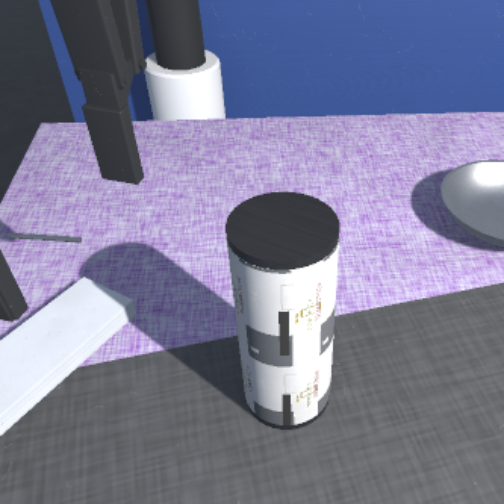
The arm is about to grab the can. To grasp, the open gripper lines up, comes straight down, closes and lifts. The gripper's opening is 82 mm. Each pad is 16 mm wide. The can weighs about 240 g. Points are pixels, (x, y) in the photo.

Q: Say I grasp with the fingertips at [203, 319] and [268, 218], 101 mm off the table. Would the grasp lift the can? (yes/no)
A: no
